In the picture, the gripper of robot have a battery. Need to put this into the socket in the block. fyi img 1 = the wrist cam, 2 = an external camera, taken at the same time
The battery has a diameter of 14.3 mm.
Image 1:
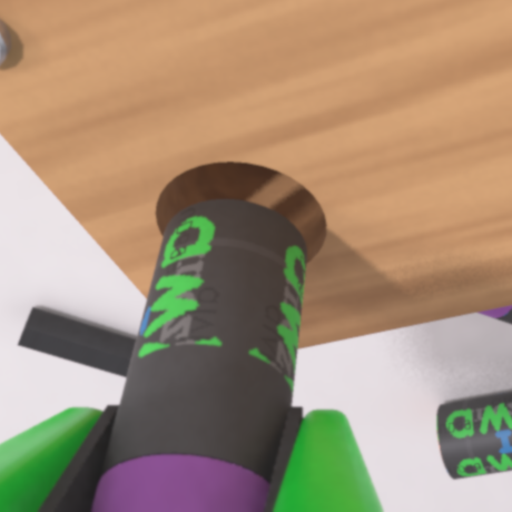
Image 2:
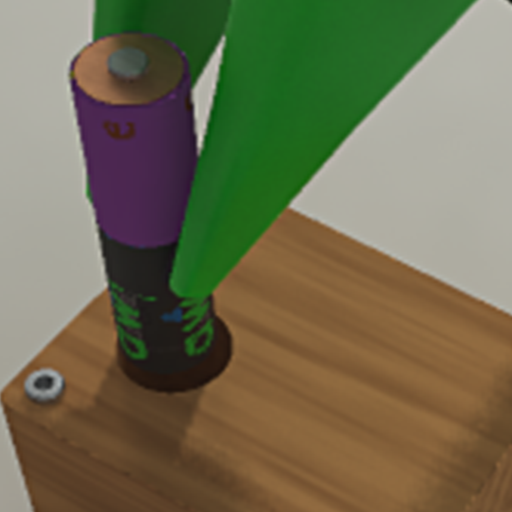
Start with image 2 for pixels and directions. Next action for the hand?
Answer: It's lined up and straight, so slide it straight in.
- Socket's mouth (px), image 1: [241, 224]
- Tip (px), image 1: [236, 246]
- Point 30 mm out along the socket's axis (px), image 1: [192, 507]
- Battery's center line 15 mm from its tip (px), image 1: [213, 374]
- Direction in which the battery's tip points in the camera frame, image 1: [0.02, -0.71, 0.70]
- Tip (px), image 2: [168, 337]
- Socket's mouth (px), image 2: [174, 347]
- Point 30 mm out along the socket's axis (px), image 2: [154, 202]
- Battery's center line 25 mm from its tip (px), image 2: [150, 216]
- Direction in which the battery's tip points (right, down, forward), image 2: [-0.06, 0.58, 0.81]
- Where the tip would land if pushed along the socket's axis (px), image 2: [169, 348]
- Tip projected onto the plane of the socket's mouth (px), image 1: [239, 228]
